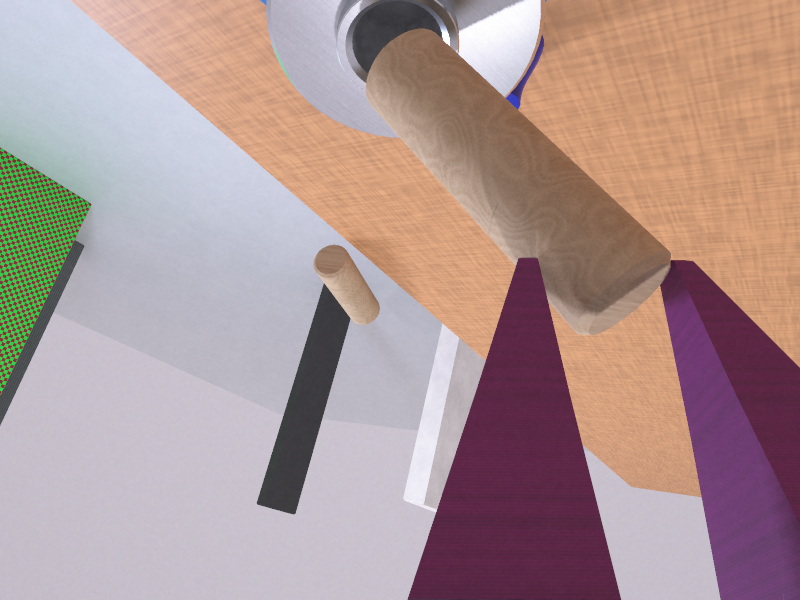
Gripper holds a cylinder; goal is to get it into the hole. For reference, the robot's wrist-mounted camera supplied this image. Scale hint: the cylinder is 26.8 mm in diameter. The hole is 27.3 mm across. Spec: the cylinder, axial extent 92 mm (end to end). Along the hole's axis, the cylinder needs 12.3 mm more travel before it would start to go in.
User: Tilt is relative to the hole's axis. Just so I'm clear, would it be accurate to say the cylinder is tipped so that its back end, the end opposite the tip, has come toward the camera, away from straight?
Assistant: No
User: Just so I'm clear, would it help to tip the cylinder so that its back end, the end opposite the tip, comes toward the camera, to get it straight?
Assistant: Yes
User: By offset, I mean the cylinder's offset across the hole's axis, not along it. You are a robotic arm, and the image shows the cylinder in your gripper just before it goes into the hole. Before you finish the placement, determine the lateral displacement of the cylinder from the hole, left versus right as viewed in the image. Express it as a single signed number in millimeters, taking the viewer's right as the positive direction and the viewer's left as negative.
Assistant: +1 mm
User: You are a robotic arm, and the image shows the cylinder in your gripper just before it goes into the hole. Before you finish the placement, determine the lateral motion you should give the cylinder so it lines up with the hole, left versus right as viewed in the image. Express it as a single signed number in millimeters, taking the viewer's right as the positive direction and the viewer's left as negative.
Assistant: -1 mm
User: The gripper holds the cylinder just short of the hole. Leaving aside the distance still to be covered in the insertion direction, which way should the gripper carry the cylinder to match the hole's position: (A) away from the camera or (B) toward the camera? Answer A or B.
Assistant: A
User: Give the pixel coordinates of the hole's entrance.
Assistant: (397, 48)
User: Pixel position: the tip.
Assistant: (402, 69)
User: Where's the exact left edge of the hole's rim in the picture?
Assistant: (352, 48)
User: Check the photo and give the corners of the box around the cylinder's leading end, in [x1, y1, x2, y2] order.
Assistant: [368, 31, 434, 103]
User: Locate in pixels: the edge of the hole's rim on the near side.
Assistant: (397, 4)
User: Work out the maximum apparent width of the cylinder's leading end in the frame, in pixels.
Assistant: 82 px
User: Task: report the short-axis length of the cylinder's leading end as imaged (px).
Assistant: 53 px
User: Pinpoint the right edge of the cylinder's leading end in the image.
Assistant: (434, 55)
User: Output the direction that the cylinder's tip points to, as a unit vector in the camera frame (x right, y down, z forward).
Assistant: [-0.55, -0.72, 0.43]
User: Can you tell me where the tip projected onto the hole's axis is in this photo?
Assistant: (397, 73)
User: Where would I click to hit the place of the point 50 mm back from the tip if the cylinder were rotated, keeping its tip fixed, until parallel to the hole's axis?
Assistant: (402, 194)
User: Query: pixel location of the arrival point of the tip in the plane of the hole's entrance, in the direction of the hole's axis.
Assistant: (402, 44)
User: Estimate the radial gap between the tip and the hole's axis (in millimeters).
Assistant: 2 mm
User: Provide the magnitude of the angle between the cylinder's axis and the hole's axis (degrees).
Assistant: 33.6°
